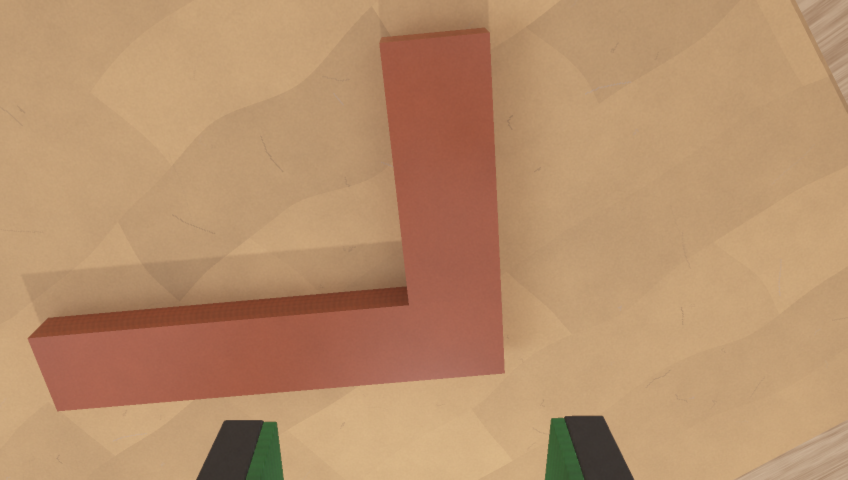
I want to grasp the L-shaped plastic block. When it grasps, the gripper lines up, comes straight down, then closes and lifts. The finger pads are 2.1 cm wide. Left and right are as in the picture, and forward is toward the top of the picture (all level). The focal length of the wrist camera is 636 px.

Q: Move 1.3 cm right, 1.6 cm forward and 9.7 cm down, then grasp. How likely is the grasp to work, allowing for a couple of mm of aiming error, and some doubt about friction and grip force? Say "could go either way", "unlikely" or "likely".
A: likely

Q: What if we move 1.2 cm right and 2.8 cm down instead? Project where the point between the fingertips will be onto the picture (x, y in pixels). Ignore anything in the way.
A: (471, 368)

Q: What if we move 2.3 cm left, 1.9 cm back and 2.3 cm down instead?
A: (308, 454)

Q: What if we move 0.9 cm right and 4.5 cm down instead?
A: (450, 325)

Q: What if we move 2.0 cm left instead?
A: (300, 468)
